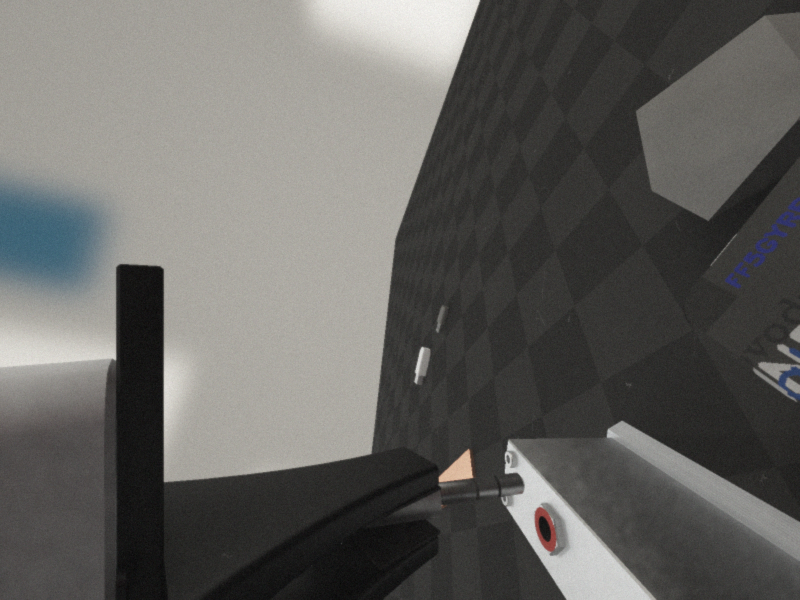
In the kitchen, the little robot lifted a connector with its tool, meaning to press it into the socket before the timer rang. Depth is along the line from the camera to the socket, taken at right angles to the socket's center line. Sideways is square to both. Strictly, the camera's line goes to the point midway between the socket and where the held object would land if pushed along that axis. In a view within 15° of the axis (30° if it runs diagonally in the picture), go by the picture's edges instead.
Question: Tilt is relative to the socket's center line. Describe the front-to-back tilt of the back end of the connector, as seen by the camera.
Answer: Leaning toward the camera
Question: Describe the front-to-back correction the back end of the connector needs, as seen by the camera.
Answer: Leaning away from the camera
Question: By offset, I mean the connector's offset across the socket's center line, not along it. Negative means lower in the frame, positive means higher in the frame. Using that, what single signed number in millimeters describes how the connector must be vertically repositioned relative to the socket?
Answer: -13.0 mm
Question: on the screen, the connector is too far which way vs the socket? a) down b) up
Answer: b
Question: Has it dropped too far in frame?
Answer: No
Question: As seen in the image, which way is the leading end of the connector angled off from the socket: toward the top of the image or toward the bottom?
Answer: top
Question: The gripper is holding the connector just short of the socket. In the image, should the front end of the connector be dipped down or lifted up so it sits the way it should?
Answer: down
